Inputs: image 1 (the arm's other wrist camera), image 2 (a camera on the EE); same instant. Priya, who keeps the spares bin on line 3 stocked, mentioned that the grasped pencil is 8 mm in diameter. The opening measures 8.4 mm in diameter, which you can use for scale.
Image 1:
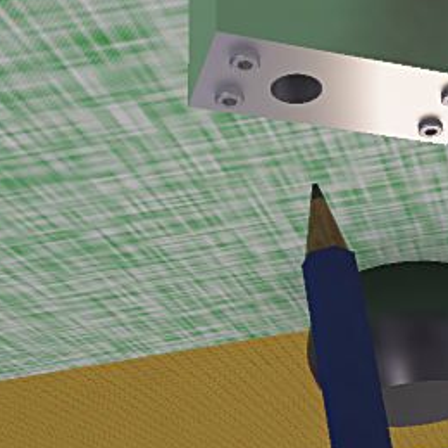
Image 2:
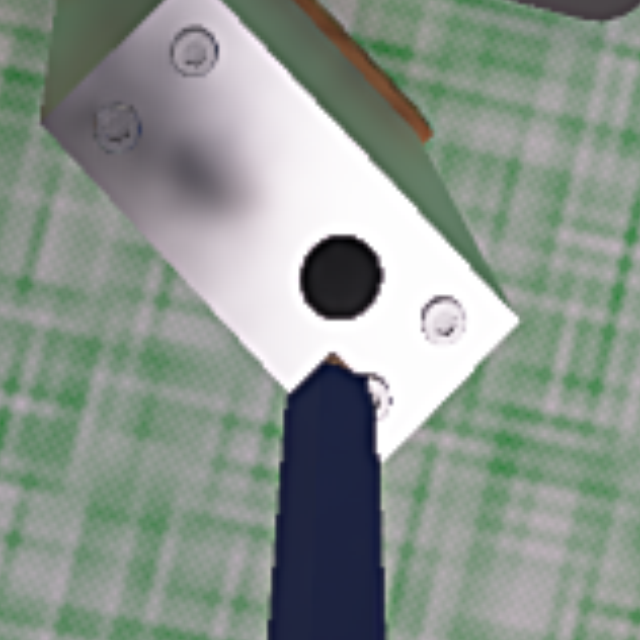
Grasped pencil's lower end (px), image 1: (314, 184)
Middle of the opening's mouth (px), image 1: (296, 89)
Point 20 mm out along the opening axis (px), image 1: (302, 196)
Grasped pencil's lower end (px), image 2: (333, 355)
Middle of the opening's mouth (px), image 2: (341, 277)
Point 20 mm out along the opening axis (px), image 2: (364, 347)
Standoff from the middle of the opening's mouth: 19 mm
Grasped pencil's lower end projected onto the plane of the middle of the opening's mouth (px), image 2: (314, 287)
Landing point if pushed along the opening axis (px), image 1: (308, 81)
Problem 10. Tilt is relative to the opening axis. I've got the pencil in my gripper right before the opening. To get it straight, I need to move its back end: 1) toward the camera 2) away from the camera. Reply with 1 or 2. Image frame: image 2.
2
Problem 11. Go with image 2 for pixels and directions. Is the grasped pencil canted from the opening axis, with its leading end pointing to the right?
Yes
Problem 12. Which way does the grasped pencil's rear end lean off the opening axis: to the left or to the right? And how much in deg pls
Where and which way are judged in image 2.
Left, 6 degrees
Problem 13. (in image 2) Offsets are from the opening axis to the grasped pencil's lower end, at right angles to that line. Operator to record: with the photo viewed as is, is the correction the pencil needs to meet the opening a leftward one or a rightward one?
Rightward
